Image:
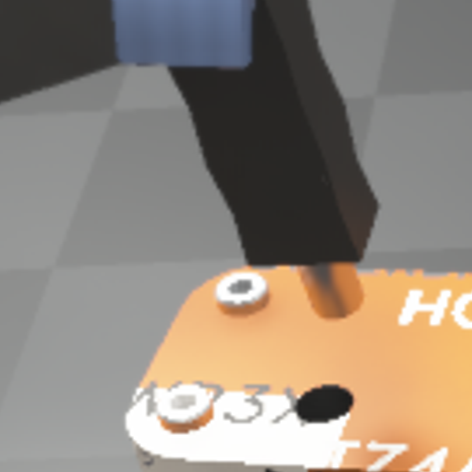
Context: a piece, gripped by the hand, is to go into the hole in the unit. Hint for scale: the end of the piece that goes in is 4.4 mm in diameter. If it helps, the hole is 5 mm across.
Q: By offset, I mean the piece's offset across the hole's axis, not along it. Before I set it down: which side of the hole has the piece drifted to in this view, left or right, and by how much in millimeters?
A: Right, 3.0 millimeters
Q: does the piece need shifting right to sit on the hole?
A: no
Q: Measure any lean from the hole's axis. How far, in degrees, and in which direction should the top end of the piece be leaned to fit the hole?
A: 7° to the right
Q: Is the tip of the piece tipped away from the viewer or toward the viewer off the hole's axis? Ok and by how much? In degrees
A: 4 degrees away
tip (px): (339, 302)
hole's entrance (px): (324, 403)
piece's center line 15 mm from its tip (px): (284, 158)
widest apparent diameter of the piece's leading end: 54 px
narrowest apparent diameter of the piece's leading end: 34 px
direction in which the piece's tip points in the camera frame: [0.17, 0.64, 0.75]
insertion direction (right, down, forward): [0.07, 0.72, 0.69]
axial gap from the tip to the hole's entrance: 10.4 mm
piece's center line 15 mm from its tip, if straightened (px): (306, 145)
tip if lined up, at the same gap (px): (302, 306)
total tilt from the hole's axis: 8 degrees
